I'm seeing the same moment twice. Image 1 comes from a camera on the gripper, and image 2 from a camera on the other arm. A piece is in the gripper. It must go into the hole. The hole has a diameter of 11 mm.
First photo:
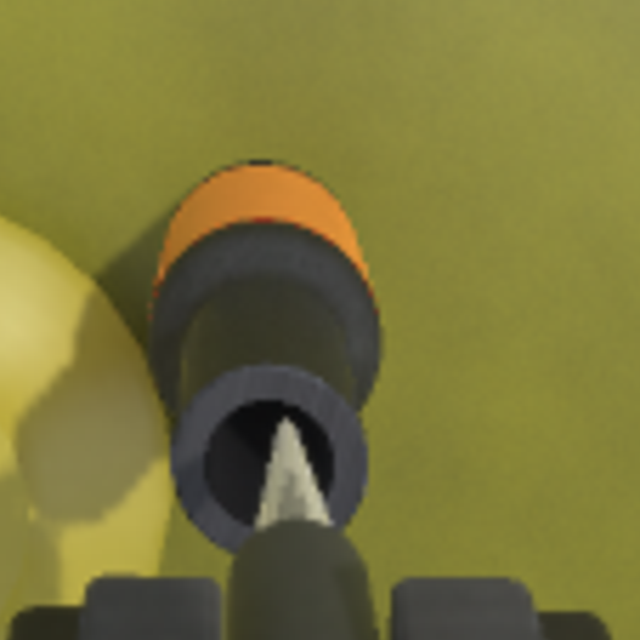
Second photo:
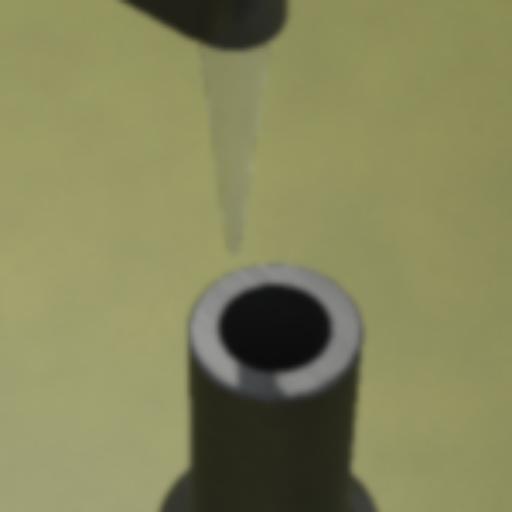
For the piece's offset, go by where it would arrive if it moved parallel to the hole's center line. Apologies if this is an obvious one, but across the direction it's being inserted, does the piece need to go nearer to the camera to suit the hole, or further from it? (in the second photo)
nearer
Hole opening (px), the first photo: [269, 464]
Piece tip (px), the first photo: [286, 429]
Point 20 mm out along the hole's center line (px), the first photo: [273, 563]
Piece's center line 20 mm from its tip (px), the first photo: [293, 527]
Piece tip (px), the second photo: [233, 249]
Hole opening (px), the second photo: [275, 327]
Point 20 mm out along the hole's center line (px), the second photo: [279, 184]
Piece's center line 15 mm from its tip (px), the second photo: [233, 137]
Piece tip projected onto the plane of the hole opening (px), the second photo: [233, 296]
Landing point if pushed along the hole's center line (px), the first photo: [284, 401]
